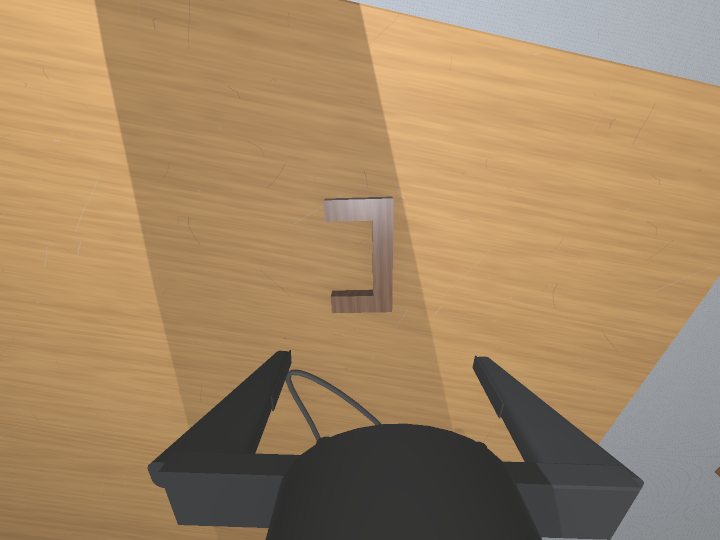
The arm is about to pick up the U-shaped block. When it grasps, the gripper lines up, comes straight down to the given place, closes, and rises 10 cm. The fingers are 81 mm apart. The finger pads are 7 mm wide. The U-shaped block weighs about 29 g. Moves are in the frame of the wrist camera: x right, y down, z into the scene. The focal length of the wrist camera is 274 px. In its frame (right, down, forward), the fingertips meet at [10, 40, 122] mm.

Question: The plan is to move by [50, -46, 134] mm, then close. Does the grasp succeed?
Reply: No
